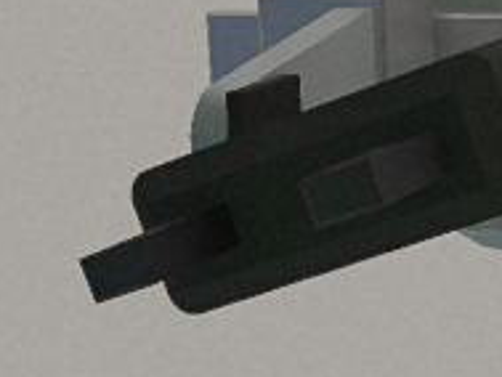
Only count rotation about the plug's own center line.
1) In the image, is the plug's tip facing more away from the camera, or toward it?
toward
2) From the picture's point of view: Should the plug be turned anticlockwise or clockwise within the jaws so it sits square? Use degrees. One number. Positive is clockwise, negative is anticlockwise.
19.4
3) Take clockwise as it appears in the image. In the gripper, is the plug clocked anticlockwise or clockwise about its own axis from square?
anticlockwise
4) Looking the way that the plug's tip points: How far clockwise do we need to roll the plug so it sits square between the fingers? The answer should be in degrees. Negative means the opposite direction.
-19.4
